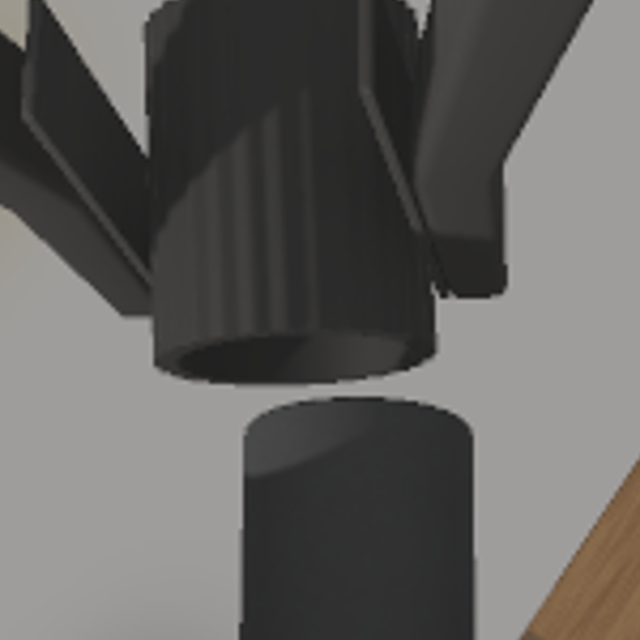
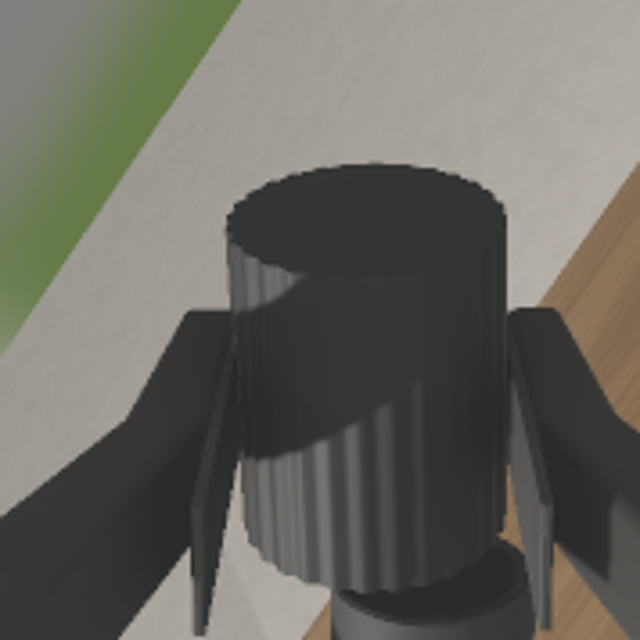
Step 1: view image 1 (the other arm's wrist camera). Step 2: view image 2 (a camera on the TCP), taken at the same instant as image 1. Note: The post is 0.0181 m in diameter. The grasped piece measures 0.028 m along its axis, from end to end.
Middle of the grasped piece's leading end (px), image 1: (295, 359)
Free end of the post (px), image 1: (358, 430)
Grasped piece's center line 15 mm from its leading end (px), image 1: (287, 179)
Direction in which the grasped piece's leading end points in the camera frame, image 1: [0.05, 0.98, -0.19]
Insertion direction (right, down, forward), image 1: [0.00, 0.95, -0.31]
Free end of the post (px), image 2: (433, 569)
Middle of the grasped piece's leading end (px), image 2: (375, 511)
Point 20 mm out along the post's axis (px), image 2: (434, 354)
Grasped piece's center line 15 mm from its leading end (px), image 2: (370, 358)
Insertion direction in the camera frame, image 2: [-0.01, 0.98, 0.20]
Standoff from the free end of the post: 6.0 mm
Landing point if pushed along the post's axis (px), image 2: (375, 574)
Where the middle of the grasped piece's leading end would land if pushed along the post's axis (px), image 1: (294, 430)
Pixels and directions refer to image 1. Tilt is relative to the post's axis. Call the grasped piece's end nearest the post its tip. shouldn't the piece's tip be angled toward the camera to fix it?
yes
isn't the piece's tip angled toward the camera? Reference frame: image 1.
no
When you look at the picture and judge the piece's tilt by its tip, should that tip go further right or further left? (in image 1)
The tip should go further left.
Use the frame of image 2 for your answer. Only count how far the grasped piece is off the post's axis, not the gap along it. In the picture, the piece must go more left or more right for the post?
More right
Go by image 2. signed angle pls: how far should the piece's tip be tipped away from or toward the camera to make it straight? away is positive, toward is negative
-8.0°
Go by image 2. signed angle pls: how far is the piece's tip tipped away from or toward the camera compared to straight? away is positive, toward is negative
+8.0°
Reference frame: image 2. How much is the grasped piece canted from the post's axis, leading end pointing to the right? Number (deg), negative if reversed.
1.4
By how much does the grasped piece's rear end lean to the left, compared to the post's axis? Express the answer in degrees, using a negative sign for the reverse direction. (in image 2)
1.4
